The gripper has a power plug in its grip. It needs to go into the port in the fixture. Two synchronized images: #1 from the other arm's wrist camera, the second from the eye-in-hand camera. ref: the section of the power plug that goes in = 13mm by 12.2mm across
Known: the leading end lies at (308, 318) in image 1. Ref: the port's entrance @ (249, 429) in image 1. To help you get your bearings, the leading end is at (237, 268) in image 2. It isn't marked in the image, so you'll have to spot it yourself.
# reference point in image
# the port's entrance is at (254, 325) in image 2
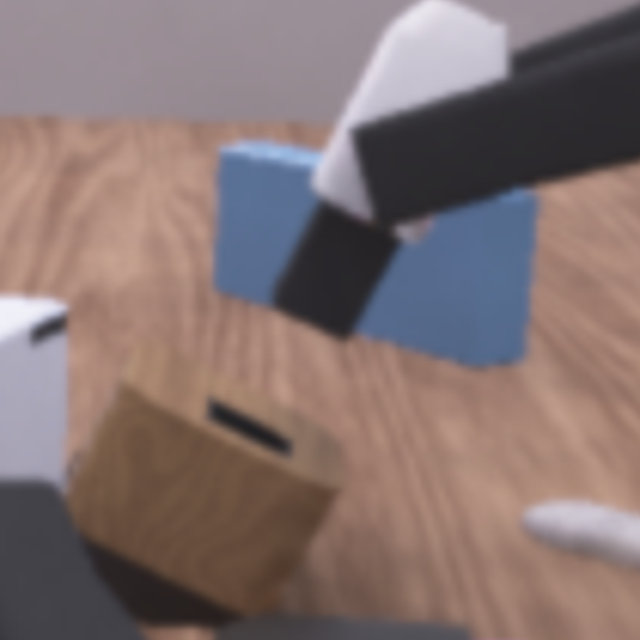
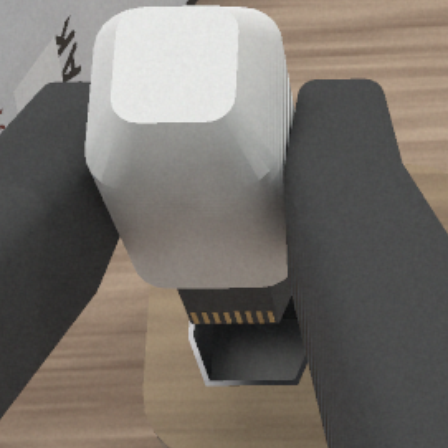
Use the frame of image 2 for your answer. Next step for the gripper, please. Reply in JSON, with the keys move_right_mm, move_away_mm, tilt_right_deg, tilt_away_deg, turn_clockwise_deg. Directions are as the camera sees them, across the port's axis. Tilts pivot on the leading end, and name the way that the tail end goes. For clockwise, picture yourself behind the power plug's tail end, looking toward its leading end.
{"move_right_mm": 0.0, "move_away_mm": -0.1, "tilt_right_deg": 0, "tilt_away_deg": 0, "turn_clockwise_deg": 0}
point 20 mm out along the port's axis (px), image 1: (314, 308)
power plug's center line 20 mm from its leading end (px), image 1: (375, 193)
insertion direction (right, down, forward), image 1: [-0.43, 0.85, 0.30]
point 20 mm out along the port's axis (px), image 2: (236, 264)
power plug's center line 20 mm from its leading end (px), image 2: (215, 194)
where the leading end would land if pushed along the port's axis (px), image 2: (254, 324)
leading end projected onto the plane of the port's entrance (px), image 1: (249, 428)
